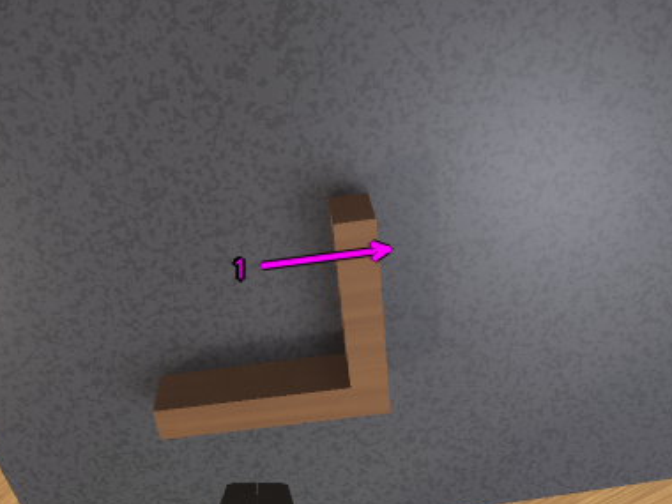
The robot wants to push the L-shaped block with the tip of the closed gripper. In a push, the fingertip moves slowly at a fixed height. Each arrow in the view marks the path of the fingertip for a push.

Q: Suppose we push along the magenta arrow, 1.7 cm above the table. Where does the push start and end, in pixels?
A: From (263, 265) to (387, 249)

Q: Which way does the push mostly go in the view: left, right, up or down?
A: right

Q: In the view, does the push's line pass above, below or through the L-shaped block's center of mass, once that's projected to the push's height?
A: Above it

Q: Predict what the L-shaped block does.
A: It slides, and turns clockwise by about 20° (seen from above).
